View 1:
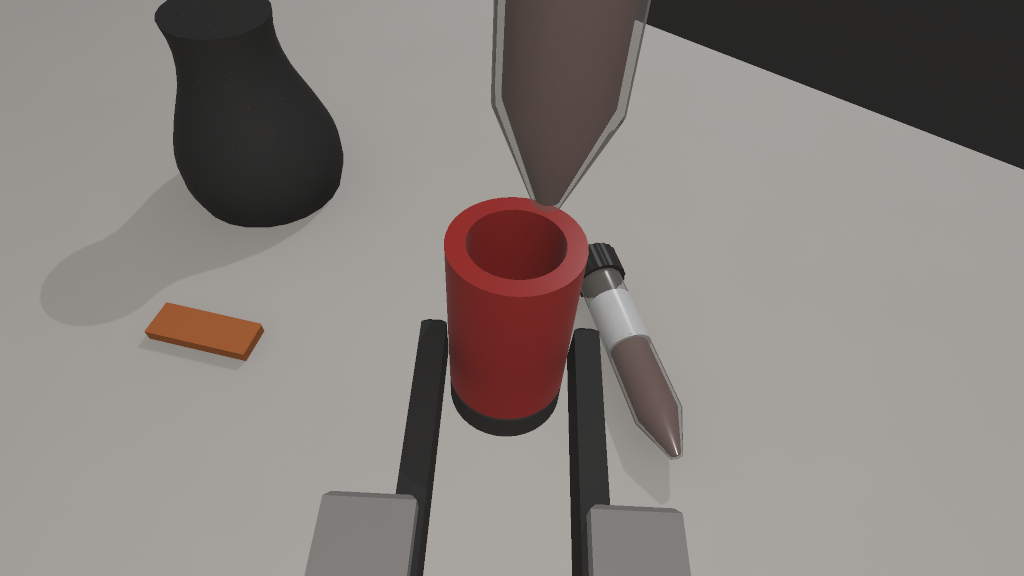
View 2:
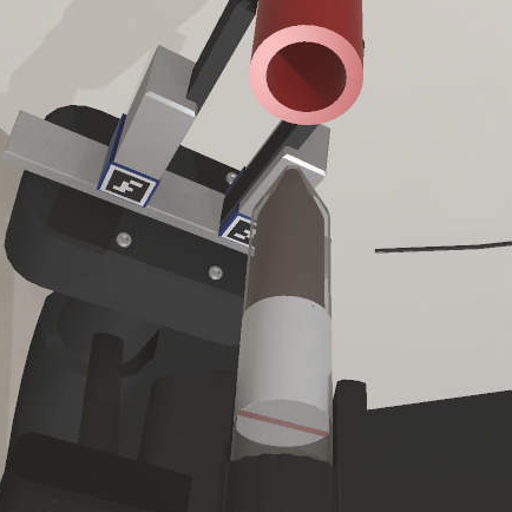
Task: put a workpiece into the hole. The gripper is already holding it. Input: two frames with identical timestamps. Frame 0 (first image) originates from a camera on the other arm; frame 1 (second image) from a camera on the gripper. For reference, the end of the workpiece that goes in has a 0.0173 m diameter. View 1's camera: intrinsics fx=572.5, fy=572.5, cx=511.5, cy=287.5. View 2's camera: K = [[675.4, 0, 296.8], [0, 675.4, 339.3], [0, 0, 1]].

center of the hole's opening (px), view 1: [516, 242]
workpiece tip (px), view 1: [546, 202]
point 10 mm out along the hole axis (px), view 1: [520, 199]
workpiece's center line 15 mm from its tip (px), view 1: [558, 107]
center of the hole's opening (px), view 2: [306, 78]
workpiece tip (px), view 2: [292, 172]
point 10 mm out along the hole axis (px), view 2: [304, 106]
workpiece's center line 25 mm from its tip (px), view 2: [289, 251]
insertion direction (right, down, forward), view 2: [0.04, -0.84, 0.55]
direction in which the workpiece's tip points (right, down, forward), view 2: [0.02, -0.82, 0.58]
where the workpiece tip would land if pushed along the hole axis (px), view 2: [296, 119]
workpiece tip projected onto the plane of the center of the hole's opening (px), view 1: [536, 289]

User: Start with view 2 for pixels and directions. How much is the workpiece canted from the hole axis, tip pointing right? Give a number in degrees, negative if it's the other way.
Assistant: -1

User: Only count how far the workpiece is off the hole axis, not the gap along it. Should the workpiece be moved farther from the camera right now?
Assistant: No

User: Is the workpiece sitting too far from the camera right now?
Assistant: Yes

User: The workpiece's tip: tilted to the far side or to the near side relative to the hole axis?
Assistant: far side

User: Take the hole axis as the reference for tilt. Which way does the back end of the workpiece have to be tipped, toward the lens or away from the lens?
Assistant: Away from the lens

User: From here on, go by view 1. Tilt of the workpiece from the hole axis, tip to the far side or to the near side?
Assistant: near side
